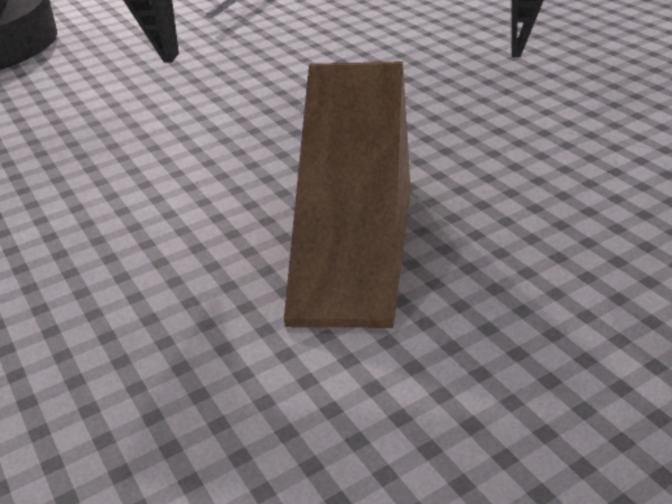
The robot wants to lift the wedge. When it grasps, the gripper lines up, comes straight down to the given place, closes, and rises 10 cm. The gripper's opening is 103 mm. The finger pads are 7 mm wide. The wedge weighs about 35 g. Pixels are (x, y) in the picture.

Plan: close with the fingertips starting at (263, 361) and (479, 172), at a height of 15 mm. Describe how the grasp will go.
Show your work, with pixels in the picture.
Way in: clear.
The fingers overlap it by 3 mm from their tips.
They only catch its edge, so the first finger pushes it aside.
Answer: A finger catches its edge, and pushes it aside.
